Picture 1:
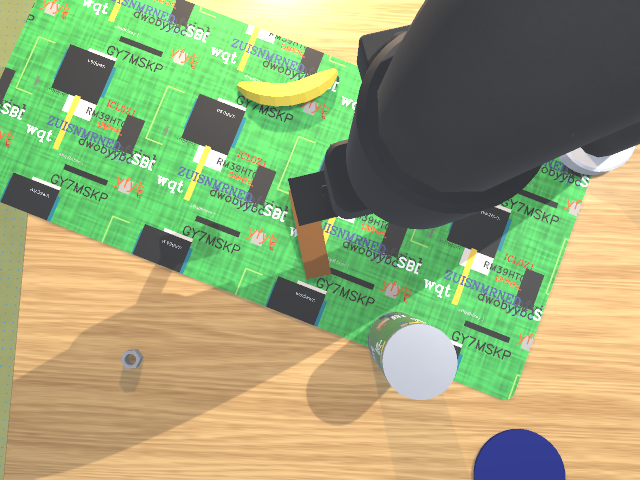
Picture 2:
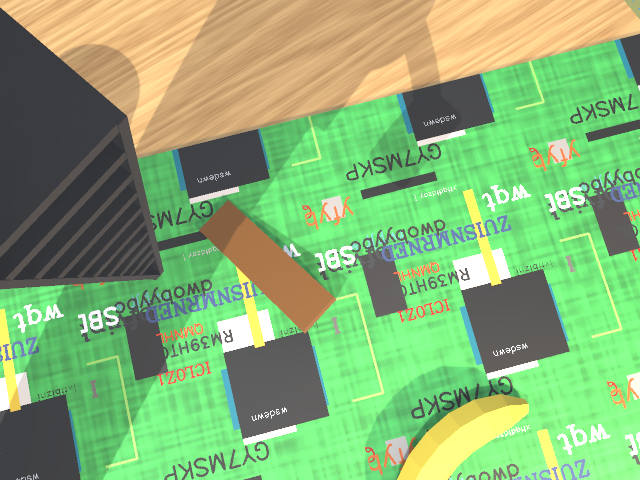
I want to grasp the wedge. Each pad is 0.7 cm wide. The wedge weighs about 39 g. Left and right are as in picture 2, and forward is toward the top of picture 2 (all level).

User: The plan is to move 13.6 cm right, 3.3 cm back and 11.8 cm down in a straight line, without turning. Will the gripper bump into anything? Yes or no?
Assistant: No
